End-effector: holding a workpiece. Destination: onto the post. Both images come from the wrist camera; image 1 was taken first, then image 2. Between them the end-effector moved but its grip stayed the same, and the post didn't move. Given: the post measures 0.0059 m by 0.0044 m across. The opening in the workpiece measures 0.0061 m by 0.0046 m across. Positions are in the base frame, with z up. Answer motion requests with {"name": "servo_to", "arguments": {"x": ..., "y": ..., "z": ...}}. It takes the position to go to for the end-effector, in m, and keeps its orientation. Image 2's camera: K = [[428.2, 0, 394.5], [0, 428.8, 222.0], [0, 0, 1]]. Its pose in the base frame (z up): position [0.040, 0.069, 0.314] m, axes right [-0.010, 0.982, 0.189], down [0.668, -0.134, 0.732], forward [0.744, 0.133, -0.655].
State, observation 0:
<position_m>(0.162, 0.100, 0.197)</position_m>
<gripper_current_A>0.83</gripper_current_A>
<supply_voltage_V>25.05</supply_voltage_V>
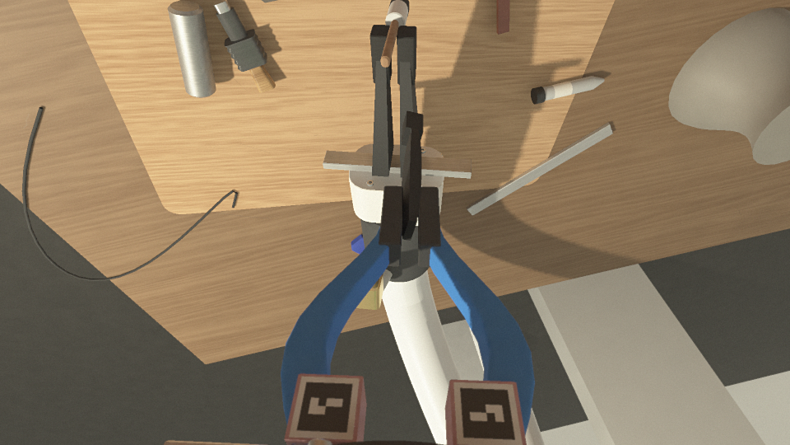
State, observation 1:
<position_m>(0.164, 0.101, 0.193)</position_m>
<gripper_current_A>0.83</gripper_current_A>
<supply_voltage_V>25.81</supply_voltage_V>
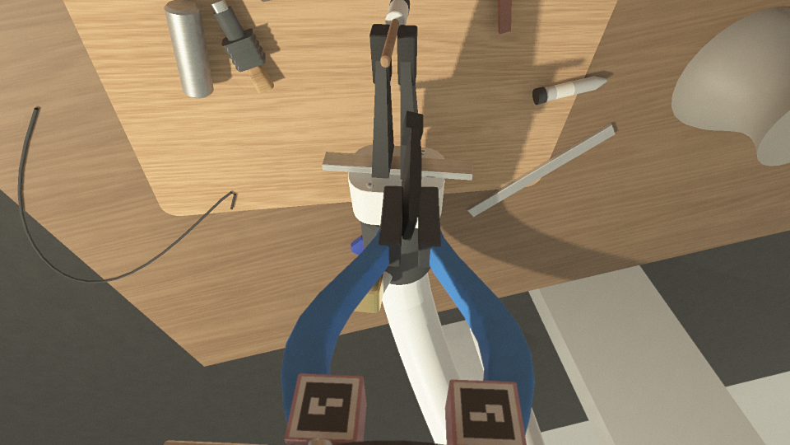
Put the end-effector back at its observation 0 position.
{"name": "servo_to", "arguments": {"x": 0.162, "y": 0.100, "z": 0.197}}
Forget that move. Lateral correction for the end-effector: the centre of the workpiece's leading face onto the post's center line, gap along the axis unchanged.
{"name": "servo_to", "arguments": {"x": 0.134, "y": 0.087, "z": 0.189}}
